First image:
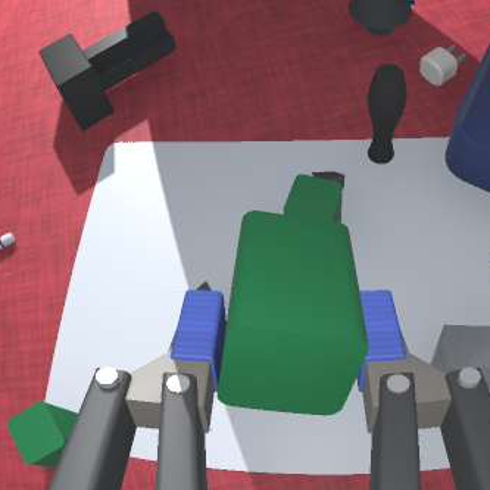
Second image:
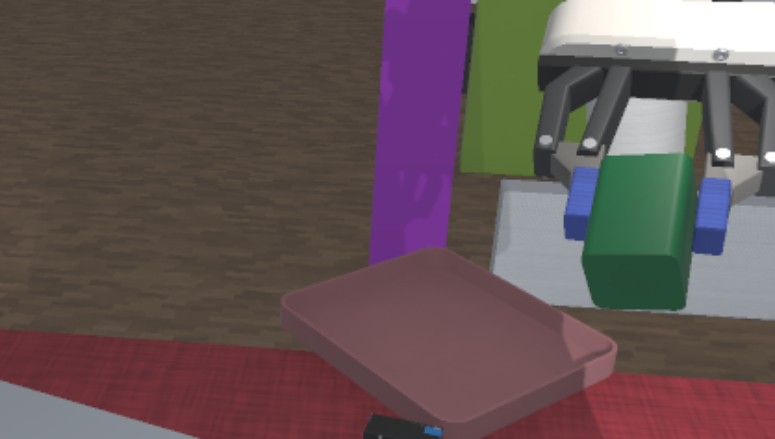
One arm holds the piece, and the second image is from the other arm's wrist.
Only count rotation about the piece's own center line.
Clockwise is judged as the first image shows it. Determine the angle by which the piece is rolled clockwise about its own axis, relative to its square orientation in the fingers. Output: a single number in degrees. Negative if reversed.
10
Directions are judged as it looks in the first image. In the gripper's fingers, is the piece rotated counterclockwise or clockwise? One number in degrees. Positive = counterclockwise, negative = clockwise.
-10
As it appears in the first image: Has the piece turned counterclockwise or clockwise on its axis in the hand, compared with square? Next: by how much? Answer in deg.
clockwise, 10 deg
